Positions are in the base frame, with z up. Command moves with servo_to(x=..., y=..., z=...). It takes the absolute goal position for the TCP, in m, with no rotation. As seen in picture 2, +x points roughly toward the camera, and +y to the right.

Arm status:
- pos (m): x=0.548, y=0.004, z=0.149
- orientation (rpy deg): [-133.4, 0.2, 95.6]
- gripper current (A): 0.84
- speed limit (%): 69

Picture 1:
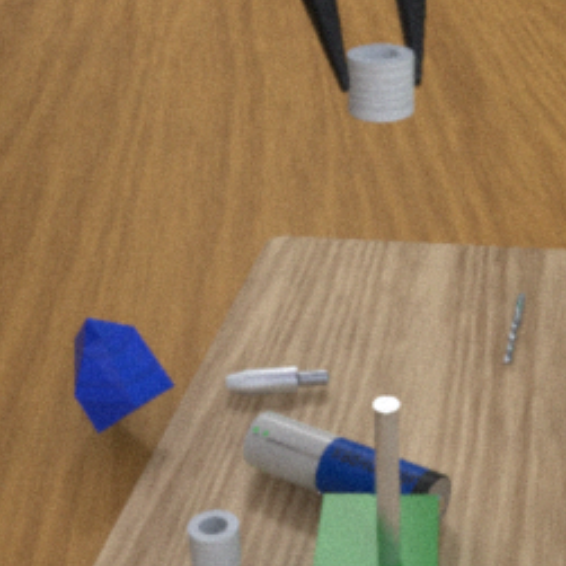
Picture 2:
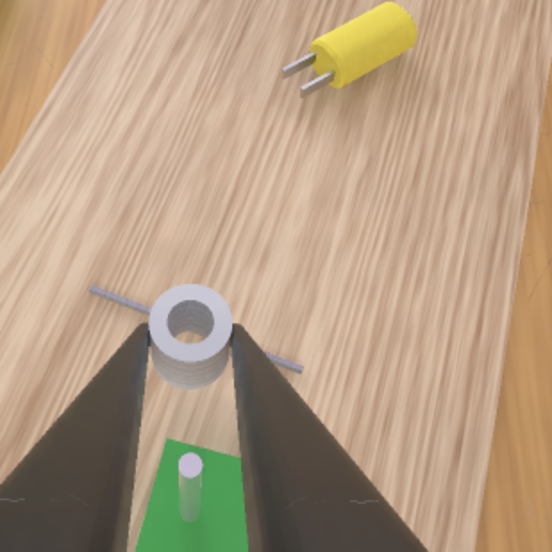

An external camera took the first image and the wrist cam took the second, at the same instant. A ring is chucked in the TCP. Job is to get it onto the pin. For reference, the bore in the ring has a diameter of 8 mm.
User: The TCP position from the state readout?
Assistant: x=0.548, y=0.004, z=0.149
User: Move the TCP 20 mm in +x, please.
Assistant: servo_to(x=0.568, y=0.004, z=0.149)
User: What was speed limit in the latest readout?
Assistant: 69%
